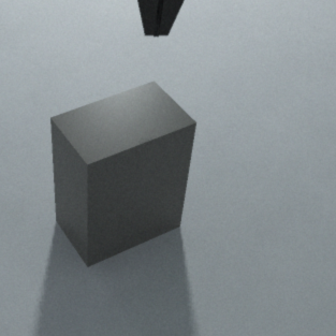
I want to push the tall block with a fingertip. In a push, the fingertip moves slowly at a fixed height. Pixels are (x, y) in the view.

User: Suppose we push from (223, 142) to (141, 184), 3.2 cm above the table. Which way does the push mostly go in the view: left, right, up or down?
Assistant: left

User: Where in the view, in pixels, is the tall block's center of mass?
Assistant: (120, 176)

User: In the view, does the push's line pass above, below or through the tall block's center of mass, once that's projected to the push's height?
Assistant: Below it

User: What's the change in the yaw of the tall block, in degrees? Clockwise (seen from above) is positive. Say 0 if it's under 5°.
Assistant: 28
